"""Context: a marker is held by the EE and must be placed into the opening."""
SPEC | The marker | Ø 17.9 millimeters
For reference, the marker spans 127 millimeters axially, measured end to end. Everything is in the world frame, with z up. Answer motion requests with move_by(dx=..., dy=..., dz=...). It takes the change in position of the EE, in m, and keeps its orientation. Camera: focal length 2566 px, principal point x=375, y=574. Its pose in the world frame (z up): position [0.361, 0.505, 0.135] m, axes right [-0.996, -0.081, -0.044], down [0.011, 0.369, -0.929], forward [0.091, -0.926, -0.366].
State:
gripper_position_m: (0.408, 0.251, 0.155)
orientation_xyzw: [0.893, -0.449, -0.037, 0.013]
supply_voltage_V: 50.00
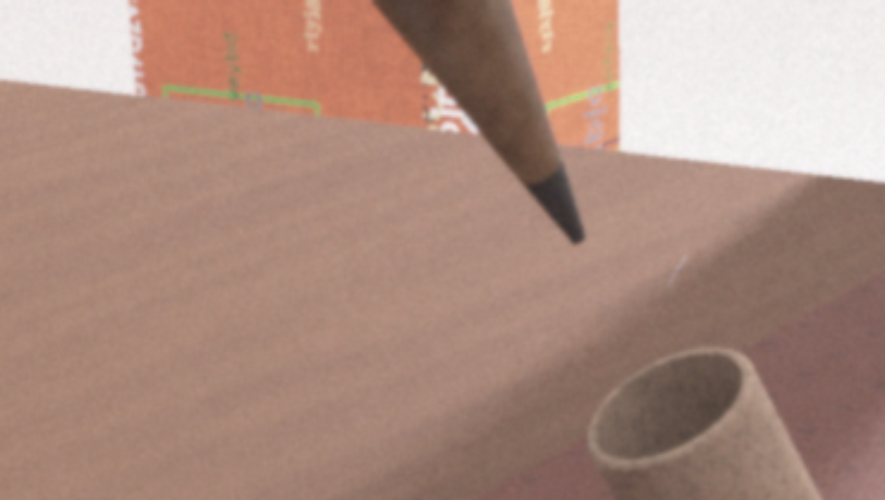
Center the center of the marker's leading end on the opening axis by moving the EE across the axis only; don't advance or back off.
move_by(dx=0.000, dy=0.000, dz=0.000)
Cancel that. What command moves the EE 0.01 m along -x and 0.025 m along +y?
move_by(dx=-0.010, dy=0.025, dz=0.000)
